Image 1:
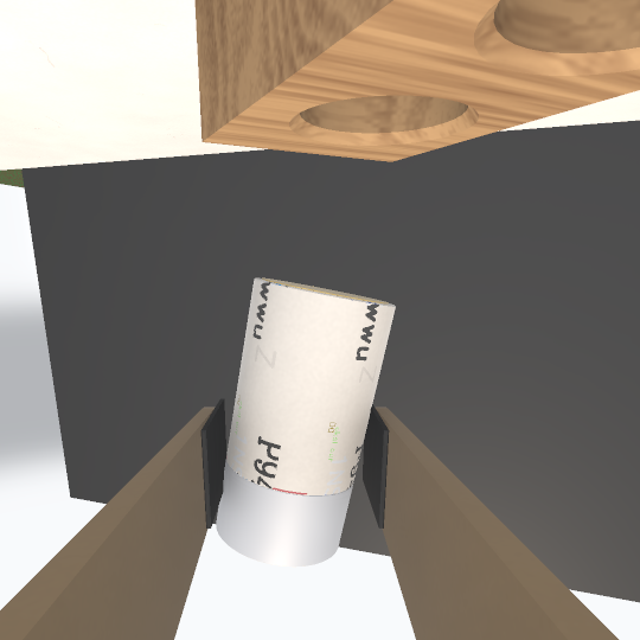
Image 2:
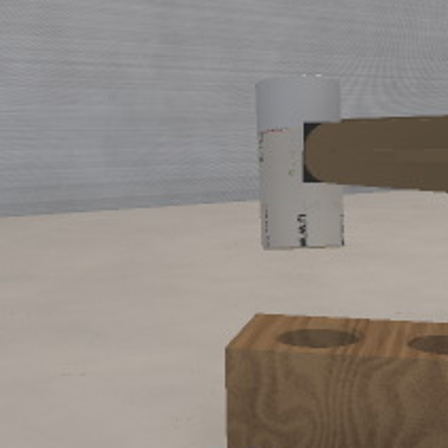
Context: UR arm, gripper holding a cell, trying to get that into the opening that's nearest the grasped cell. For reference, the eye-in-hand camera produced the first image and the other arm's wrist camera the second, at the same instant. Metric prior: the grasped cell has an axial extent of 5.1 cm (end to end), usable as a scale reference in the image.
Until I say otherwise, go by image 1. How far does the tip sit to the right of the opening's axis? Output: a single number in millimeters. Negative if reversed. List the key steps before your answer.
Tip at [325, 290], opening at [381, 124]
Gap along the axis ≈ 26.0 mm
Pushed straight in, it lands at [328, 128]
Its miss has a component of 53.2 px to the left
Scale that way ≈ 6.14 px/mm
Offset = 53.2 / 6.14 = 8.7 mm
So: -8.7
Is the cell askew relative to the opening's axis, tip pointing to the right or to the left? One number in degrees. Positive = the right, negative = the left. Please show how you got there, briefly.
Tip at [325, 290]
50 mm back along its center line: [277, 532]
If it were straight, that would be at [321, 534]
The difference has a component of 42.8 px to the left
At about 4.73 px/mm, that's 42.8 / 4.73 = 9.0 mm
Its rear end leans asin(9.0 / 50) = 10° that way, so its tip points to the right
So: 10
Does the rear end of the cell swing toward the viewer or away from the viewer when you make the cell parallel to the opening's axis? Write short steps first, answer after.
If it were straight, the cell would be seen about 93° from end-on
It's seen about 91° from end-on
Its rear end leans 93 - 91 = 2° toward the viewer, so its tip points away from the viewer
So: away
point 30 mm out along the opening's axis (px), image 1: [372, 314]
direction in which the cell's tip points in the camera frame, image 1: [0.18, -0.94, -0.29]
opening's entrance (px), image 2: [317, 334]
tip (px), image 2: [303, 248]
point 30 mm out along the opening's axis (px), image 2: [318, 239]
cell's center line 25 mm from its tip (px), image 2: [300, 166]
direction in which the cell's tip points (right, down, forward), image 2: [0.03, 0.99, 0.13]
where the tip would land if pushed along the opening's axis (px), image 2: [302, 328]
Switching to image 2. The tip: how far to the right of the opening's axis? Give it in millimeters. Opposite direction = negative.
-4.7
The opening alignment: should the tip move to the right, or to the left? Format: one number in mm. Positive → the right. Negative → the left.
4.7
